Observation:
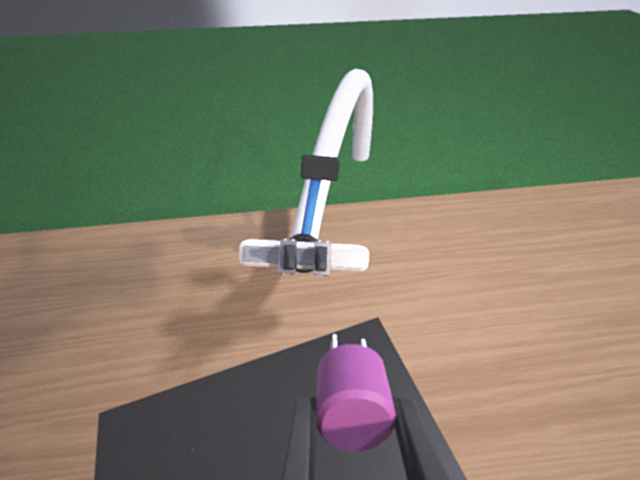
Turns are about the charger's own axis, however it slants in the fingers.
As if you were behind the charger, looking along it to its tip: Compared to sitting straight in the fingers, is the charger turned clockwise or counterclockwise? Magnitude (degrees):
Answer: Clockwise, 10°

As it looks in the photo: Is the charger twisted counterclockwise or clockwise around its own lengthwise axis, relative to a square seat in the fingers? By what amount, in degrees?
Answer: Clockwise, 10°

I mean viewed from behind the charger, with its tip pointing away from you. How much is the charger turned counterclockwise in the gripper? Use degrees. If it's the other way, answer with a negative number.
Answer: -10

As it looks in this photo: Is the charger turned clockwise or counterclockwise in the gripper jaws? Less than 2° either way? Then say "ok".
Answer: Clockwise
